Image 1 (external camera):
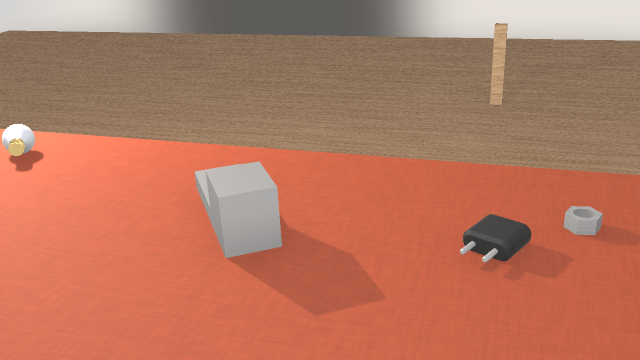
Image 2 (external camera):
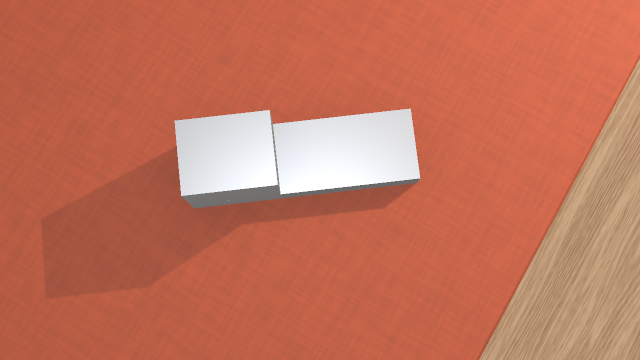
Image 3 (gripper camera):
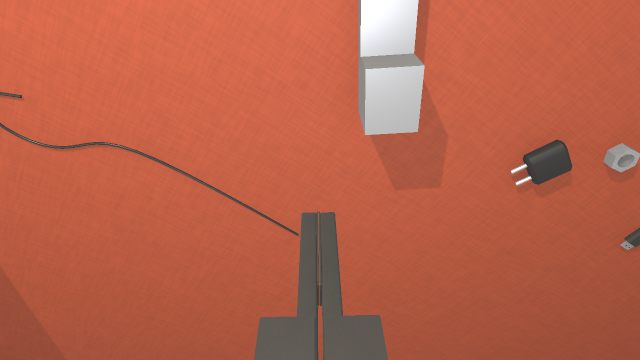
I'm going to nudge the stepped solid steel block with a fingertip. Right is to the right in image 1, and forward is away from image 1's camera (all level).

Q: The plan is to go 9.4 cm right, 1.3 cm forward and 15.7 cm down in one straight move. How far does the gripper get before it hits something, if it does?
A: All the way
